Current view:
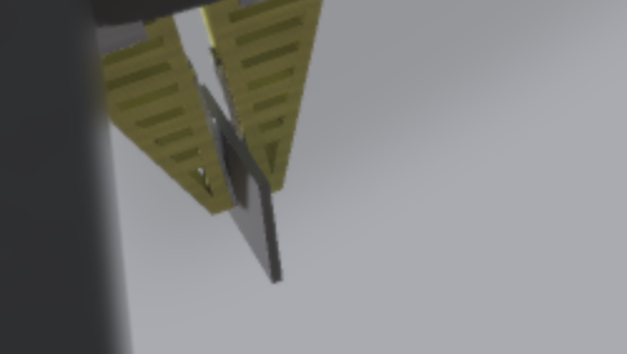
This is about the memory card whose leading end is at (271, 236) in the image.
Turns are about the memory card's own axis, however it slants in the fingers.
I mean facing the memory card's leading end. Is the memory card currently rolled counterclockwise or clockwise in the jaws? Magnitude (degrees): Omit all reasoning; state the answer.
Clockwise, 6.2°
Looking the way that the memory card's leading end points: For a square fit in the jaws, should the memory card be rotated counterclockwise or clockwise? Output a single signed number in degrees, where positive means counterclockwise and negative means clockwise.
-6.2
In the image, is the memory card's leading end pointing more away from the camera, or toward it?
Toward
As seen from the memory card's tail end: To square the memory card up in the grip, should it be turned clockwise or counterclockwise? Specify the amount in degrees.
Clockwise, 6.2°
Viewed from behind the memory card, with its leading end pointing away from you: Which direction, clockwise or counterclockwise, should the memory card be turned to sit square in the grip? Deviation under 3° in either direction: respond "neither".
Clockwise
